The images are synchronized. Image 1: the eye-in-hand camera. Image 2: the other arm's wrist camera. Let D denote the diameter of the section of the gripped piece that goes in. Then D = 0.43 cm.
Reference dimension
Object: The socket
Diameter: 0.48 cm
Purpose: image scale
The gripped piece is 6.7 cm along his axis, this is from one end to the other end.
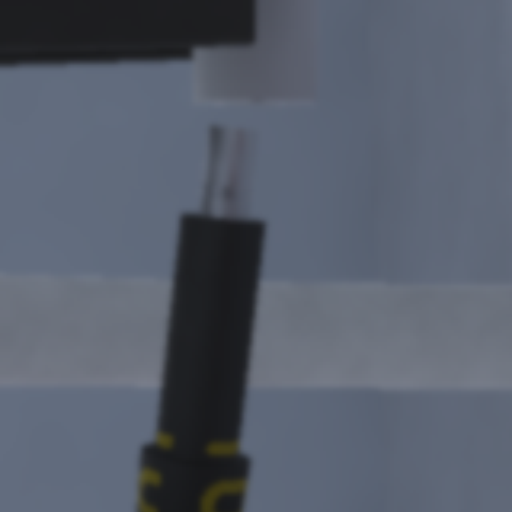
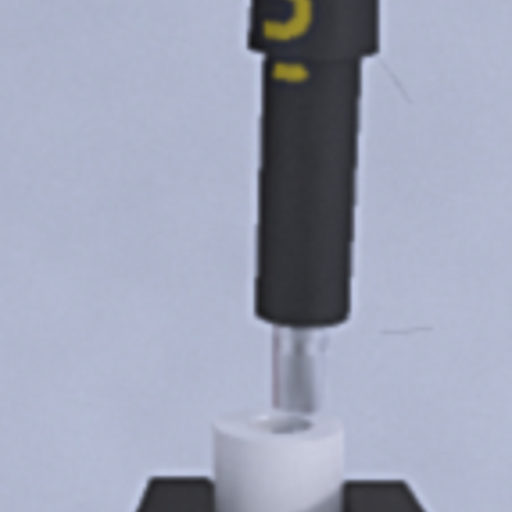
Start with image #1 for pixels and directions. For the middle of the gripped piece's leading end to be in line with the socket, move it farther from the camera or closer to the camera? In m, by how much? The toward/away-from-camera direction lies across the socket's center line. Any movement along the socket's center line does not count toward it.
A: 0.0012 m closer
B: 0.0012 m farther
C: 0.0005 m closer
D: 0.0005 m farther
A
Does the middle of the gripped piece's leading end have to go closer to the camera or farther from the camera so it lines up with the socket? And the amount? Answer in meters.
closer, 0.0012 m
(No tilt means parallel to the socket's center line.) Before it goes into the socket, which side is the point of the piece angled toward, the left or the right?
It's angled toward the right.
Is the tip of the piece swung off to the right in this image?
Yes.
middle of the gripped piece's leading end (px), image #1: [233, 127]
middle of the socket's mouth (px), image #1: [254, 102]
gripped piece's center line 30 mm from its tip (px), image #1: [192, 482]
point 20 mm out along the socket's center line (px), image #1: [252, 346]
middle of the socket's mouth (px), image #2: [279, 424]
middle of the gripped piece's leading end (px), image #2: [298, 404]
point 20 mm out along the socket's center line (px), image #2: [285, 168]
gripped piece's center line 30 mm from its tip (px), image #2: [314, 13]
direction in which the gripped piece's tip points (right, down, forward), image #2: [-0.03, 0.96, 0.28]
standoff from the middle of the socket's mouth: 0.0020 m
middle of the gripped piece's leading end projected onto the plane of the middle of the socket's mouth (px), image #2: [297, 429]
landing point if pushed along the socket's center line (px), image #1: [234, 103]
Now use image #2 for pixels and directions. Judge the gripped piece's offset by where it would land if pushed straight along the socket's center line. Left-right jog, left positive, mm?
1.4 mm
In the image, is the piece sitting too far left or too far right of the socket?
Right
